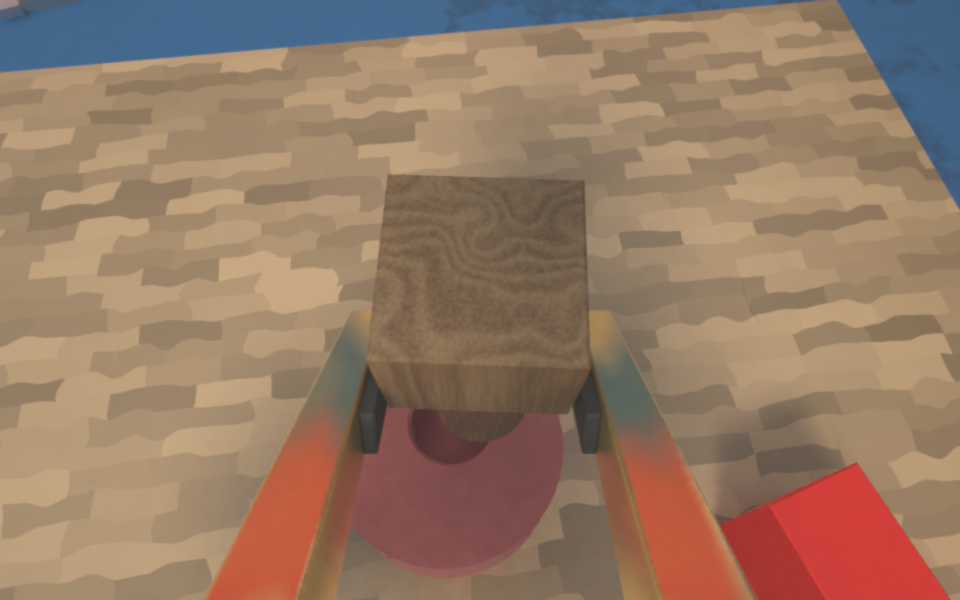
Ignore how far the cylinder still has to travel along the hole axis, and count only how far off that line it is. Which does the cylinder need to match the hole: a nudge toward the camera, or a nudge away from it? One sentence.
It needs a nudge away from the camera.

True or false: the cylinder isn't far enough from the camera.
True

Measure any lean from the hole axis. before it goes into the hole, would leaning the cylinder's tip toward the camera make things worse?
no

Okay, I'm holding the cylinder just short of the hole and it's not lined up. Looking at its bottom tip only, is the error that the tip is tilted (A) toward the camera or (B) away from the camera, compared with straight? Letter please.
B

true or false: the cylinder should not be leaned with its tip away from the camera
true

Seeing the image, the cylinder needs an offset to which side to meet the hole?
The left

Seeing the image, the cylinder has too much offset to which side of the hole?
The right
